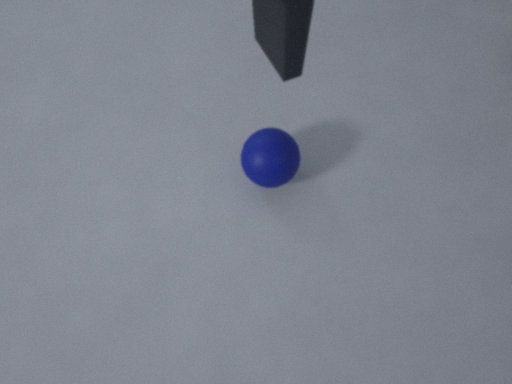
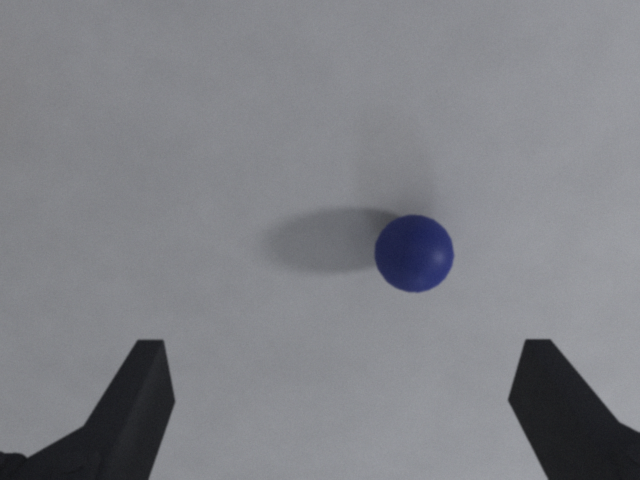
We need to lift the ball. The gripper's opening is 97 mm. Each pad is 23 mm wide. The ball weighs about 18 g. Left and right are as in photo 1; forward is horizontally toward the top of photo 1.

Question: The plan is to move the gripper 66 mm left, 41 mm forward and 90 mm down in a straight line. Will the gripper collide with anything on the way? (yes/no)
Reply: no
